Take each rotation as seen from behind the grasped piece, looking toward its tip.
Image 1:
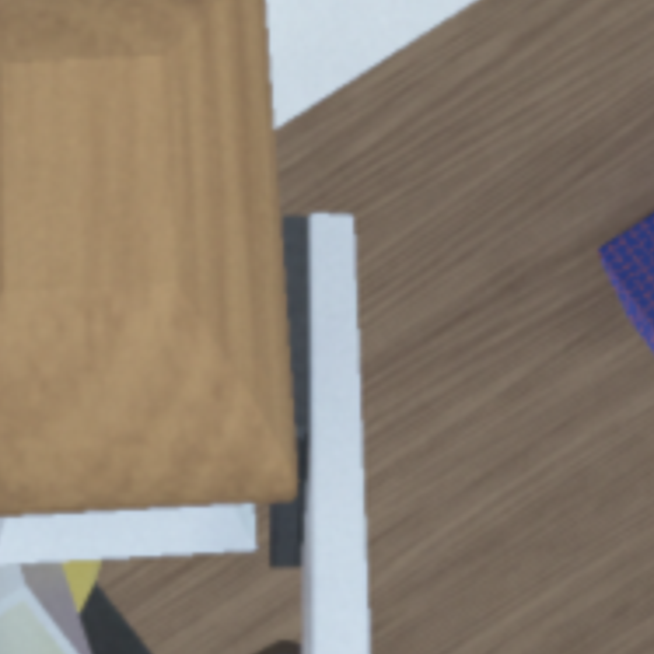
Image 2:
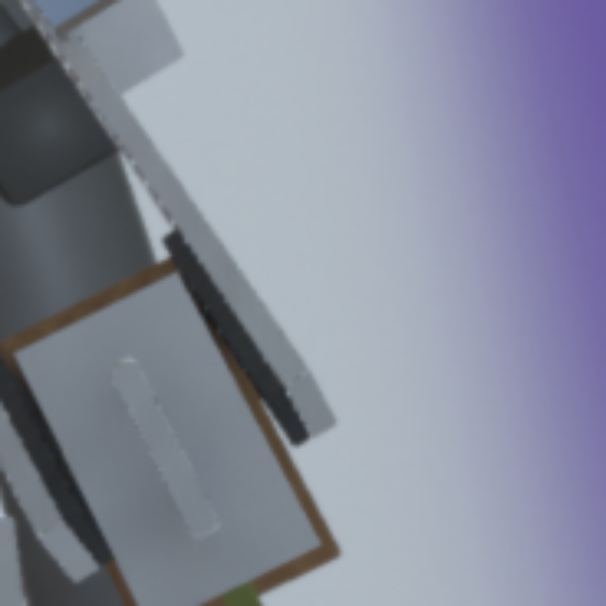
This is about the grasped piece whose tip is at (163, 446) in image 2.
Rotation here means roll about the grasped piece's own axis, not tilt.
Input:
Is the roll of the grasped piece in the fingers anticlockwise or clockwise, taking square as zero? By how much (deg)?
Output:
Anticlockwise, 5°
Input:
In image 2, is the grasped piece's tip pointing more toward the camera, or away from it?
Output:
Toward
